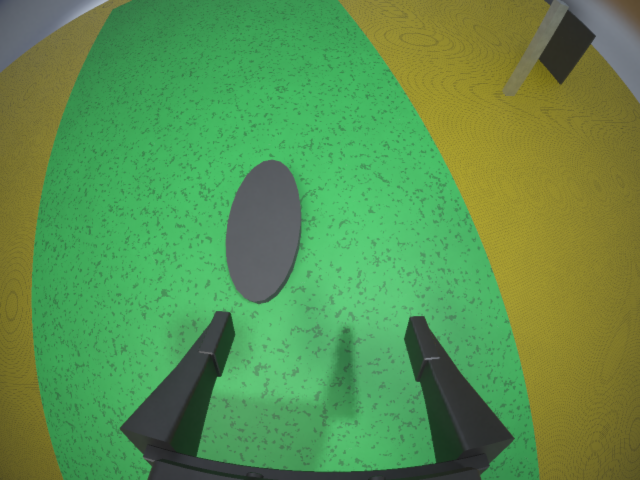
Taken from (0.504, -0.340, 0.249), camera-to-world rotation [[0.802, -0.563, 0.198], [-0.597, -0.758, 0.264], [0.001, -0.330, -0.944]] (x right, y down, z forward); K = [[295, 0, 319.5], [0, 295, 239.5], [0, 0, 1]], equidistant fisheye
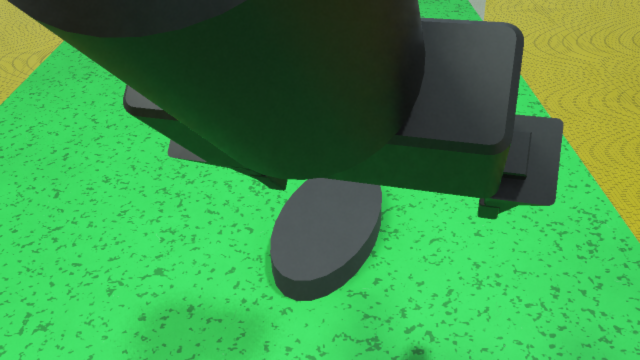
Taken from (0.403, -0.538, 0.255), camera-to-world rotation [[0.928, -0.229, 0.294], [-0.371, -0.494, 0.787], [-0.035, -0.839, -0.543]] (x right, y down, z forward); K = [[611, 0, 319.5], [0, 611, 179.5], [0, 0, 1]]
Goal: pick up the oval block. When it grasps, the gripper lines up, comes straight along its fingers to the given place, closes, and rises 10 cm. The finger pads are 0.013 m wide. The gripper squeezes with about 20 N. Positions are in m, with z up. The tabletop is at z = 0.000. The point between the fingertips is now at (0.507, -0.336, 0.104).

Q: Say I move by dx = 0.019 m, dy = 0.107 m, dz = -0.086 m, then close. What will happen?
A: It's held firmly, and lifts cleanly.
